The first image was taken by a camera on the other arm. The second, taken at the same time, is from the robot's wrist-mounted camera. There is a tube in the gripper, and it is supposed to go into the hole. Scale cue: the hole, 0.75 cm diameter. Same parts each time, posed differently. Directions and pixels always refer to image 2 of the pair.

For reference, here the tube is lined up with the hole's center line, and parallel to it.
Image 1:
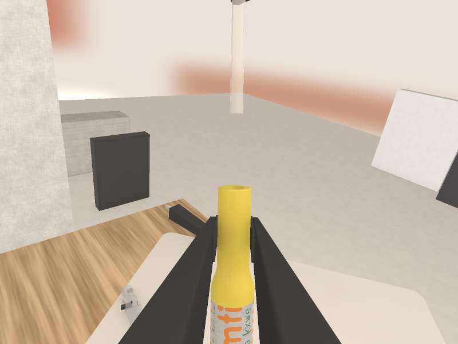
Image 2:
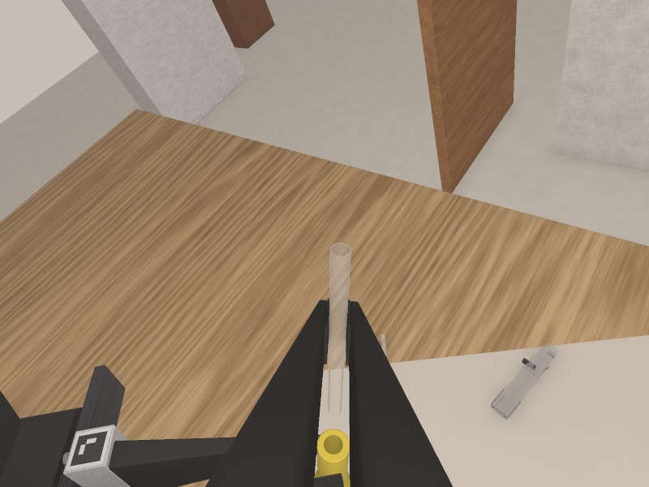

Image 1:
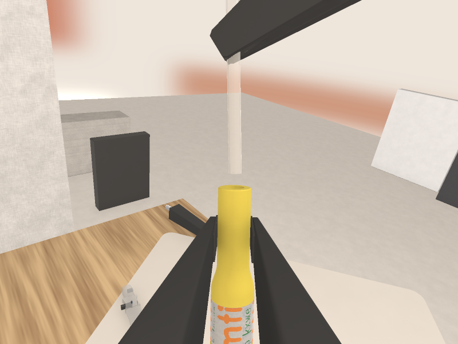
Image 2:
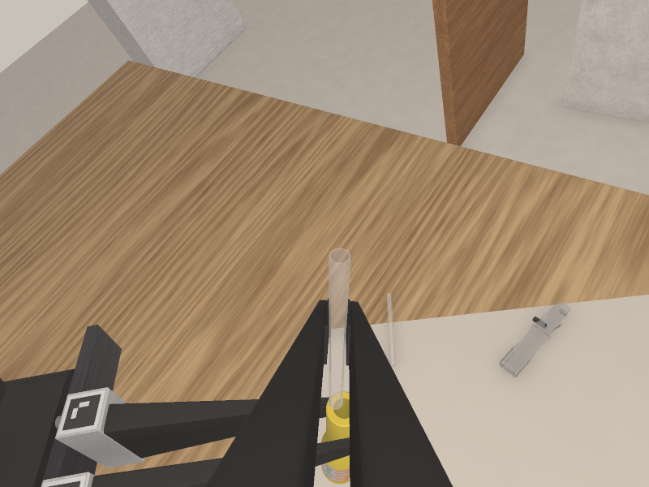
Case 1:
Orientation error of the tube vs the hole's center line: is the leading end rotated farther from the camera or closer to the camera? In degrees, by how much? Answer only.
2° closer
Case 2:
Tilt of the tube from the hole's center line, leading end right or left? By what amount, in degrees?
0°
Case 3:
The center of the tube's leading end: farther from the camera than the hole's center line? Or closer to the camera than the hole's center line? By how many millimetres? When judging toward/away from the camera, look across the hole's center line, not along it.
0.7 mm closer
